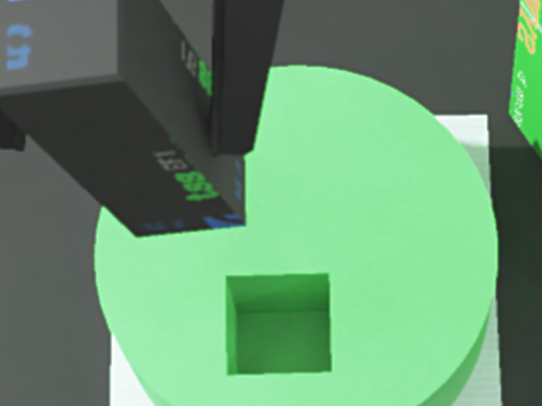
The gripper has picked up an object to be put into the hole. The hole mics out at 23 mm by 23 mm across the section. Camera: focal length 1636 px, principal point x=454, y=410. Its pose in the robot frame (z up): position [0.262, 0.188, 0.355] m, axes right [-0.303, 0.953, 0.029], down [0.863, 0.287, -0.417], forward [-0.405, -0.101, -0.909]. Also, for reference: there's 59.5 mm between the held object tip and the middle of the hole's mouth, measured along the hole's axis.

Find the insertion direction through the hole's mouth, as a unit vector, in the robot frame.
[-0.16, -0.06, -0.99]
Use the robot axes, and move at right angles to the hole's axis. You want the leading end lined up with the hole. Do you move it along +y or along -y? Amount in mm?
+y, 14 mm
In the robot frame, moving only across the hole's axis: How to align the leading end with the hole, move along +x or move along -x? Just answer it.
+x
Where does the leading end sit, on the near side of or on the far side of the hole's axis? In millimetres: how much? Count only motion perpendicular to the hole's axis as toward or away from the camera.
far side, 12 mm
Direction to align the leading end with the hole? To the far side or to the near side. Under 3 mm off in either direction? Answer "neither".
near side
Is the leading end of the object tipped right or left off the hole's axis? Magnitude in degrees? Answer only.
right, 12°
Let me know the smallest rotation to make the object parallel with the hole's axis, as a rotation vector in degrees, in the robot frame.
[-11, -4, 2]
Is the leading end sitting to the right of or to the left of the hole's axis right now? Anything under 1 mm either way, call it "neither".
left
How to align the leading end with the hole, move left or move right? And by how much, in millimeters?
right, 9 mm
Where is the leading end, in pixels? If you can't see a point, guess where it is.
x=192, y=180
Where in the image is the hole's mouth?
x=278, y=323
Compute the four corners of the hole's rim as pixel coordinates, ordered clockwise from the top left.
x=225, y=275, x=329, y=272, x=332, y=372, x=225, y=375
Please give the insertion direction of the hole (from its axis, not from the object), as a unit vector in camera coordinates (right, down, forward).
[-0.04, 0.25, 0.97]
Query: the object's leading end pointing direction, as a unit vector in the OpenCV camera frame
[0.17, 0.24, 0.96]
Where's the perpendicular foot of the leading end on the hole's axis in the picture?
x=256, y=224
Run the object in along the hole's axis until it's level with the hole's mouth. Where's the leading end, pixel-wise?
x=223, y=285
